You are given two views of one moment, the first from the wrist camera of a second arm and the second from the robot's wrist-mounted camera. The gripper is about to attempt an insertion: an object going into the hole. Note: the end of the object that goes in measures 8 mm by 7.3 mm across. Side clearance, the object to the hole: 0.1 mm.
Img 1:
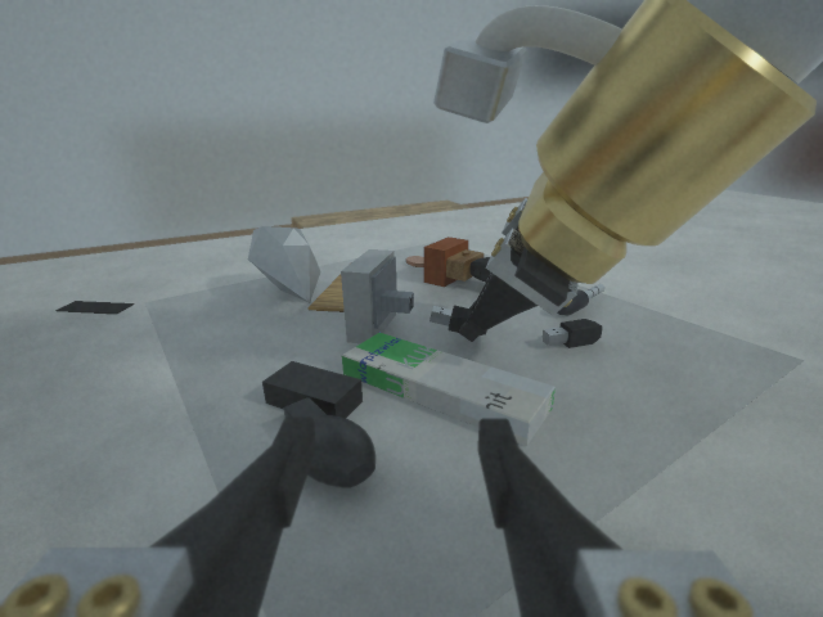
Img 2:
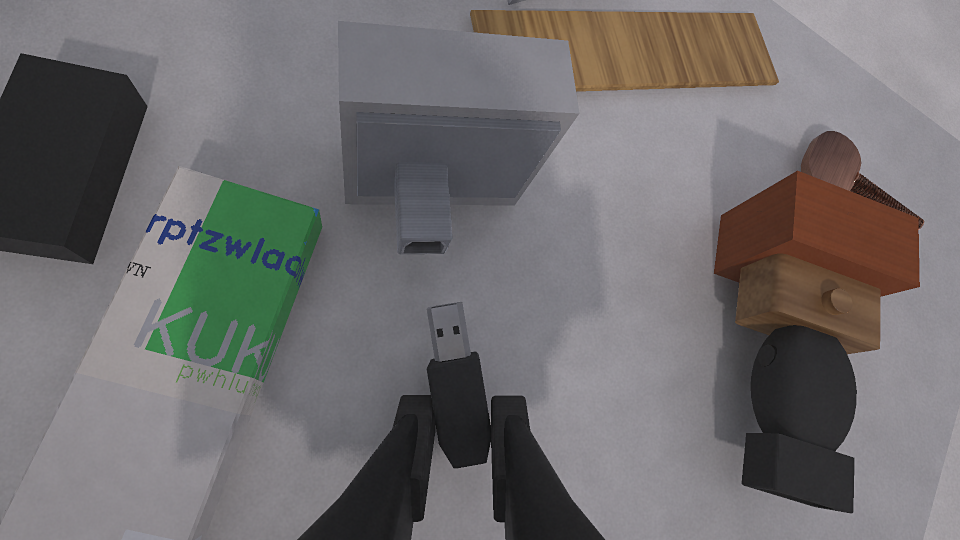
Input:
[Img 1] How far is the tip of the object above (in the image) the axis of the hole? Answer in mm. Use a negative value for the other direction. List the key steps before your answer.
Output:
Leading end at (431, 312), hole at (411, 302)
Gap along the axis ≈ 10.9 mm
Pushed straight in, it lands at (414, 311)
Its miss has a component of 8.2 px down in the image
Scale that way ≈ 1.67 px/mm
Offset = 8.2 / 1.67 = 4.9 mm
Final answer: -4.9
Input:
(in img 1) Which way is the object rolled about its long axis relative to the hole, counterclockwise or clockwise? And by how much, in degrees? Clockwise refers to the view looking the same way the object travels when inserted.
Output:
12° counterclockwise
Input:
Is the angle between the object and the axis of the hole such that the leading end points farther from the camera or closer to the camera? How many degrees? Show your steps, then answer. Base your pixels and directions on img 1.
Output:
If it were straight, the object would be seen about 78° from end-on
It's seen about 90° from end-on
Its tail end leans 90 - 78 = 12° farther from the camera, so its leading end points closer to the camera
Final answer: 12° closer
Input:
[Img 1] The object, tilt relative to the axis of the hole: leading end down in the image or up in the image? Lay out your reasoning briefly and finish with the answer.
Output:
Leading end at (431, 312)
20 mm back along its center line: (463, 320)
If it were straight, that would be at (464, 316)
The difference has a component of 4.7 px down in the image
At about 1.68 px/mm, that's 4.7 / 1.68 = 2.8 mm
Its tail end leans asin(2.8 / 20) = 8° that way, so its leading end points up in the image
Final answer: up
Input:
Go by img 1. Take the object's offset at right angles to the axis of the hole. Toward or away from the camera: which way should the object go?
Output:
Toward the camera
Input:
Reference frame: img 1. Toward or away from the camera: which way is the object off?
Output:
Away from the camera
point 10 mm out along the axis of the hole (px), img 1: (428, 304)
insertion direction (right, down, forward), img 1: [-0.96, -0.09, 0.26]
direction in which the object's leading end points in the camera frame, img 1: [-0.97, -0.23, 0.05]
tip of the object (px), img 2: (444, 304)
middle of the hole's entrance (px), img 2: (424, 247)
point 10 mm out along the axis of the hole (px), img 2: (427, 293)
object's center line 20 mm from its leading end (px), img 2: (459, 394)
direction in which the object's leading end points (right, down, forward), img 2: [-0.16, -0.99, 0.03]
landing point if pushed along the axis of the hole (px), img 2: (441, 257)
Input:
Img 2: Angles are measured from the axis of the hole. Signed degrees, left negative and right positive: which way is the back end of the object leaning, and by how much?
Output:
+6°
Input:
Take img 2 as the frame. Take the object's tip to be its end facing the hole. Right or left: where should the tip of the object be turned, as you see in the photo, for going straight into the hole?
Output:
right
